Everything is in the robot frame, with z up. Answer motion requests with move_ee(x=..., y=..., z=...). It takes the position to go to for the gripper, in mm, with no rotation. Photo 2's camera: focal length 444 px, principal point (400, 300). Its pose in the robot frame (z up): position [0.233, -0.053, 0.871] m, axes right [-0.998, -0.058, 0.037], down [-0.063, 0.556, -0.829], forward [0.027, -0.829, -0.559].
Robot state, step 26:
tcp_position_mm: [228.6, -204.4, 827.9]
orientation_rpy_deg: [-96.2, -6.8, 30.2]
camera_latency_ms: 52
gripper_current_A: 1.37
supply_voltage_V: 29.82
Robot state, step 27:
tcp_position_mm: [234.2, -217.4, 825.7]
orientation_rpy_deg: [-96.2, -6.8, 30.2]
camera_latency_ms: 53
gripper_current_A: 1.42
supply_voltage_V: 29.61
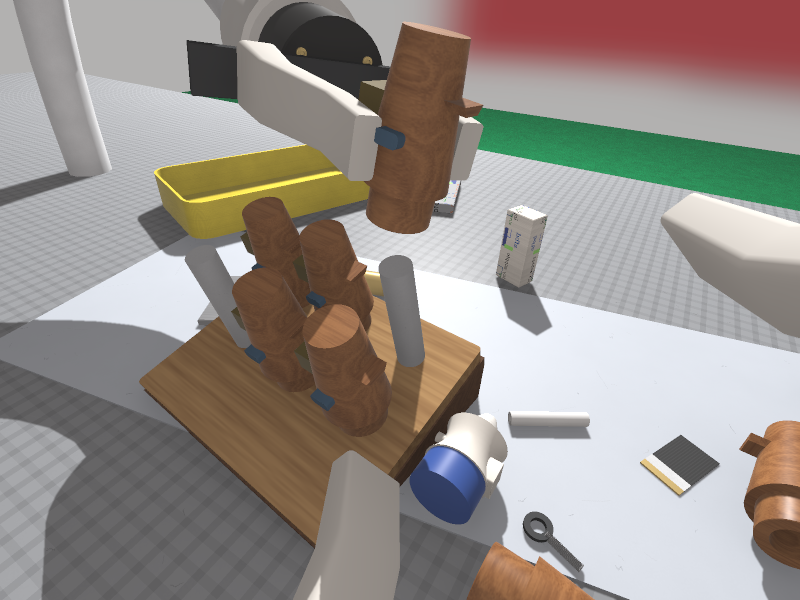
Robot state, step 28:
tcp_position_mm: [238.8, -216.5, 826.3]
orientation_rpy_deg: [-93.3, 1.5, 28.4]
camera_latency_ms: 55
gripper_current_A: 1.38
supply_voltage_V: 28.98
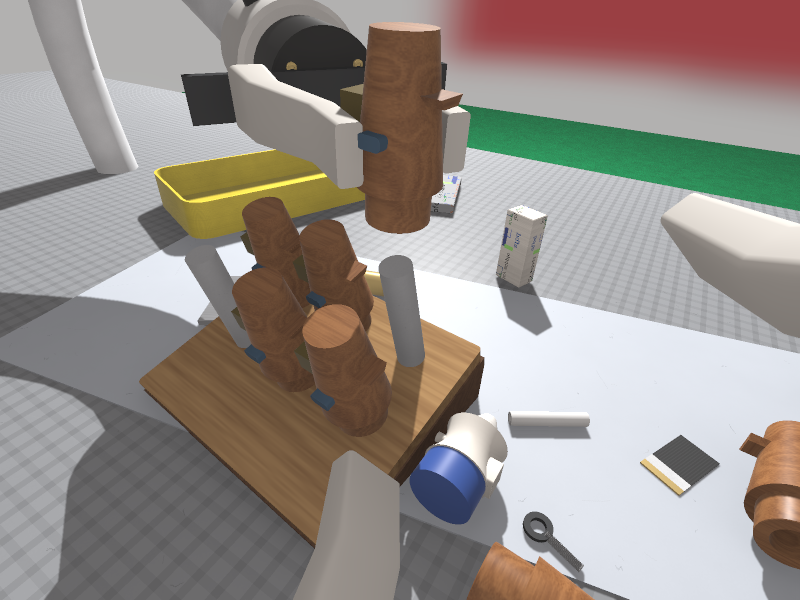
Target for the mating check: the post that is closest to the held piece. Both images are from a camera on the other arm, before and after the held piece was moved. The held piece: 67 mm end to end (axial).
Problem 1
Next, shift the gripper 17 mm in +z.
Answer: move_ee(x=238.8, y=-216.5, z=843.3)
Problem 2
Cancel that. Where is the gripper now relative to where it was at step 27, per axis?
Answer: [4.6, 0.9, 0.6]
